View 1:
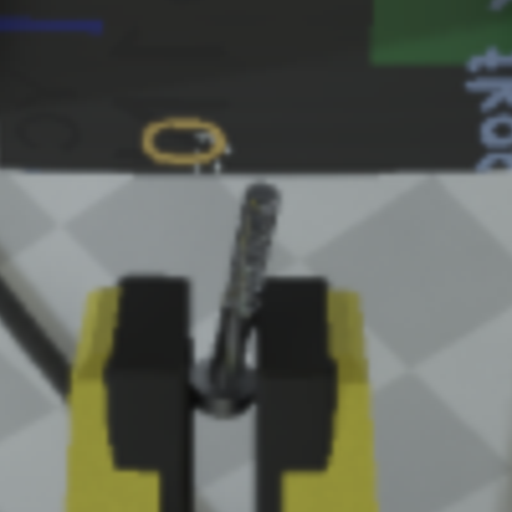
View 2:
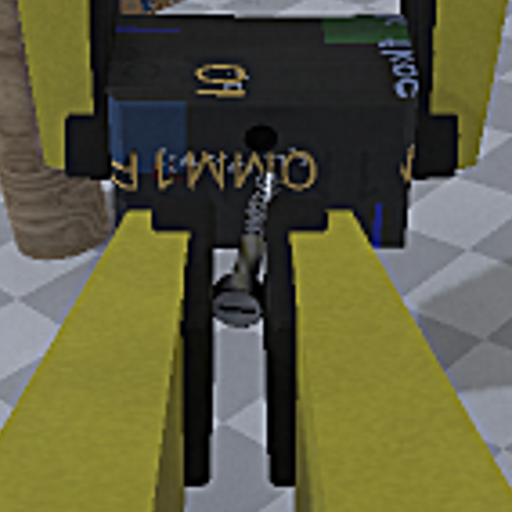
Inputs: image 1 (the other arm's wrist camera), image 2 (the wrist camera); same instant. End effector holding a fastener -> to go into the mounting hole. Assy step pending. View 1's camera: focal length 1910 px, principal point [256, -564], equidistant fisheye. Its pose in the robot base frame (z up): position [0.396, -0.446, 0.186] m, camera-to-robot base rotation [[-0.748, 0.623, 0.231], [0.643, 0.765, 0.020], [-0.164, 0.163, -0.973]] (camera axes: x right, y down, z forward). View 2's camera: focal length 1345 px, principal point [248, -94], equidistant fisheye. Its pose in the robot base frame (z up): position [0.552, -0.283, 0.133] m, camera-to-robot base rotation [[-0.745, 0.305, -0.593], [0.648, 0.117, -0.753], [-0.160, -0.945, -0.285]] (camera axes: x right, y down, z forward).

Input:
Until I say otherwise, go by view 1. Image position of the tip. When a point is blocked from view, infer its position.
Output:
[263, 192]

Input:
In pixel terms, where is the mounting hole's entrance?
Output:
[253, 135]

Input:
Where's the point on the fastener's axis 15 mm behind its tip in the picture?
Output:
[234, 326]

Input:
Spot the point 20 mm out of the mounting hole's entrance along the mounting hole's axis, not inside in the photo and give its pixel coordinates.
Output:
[253, 317]

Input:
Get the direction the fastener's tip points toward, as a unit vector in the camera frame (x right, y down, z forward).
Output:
[0.16, -0.95, -0.28]

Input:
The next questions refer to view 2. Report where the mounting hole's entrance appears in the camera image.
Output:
[261, 138]

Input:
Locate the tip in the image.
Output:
[268, 181]

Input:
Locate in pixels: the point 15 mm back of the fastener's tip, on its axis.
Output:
[249, 258]

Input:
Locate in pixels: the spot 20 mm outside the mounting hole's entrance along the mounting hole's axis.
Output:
[263, 242]

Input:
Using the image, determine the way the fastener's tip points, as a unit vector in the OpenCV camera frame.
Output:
[0.15, -0.40, 0.91]

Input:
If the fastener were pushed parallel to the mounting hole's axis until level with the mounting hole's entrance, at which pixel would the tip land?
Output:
[267, 146]

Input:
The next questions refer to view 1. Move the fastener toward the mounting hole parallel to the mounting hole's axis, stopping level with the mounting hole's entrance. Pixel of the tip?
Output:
[263, 125]

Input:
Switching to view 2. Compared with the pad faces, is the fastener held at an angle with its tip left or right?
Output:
Right

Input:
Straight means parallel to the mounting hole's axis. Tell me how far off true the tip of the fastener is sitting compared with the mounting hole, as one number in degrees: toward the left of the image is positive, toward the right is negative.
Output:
-9°

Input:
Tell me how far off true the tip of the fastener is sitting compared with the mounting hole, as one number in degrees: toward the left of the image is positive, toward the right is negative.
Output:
-9°

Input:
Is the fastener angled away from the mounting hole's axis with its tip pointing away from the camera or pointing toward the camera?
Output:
Away

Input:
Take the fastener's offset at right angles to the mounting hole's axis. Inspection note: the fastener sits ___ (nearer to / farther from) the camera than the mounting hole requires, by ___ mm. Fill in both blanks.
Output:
Farther from, 1 mm

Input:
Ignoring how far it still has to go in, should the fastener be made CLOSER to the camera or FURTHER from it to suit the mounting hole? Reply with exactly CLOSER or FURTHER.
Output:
CLOSER

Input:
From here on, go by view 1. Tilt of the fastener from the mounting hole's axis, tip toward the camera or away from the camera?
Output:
Away

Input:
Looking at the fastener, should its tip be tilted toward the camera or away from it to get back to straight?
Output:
toward

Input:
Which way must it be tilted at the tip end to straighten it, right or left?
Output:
left
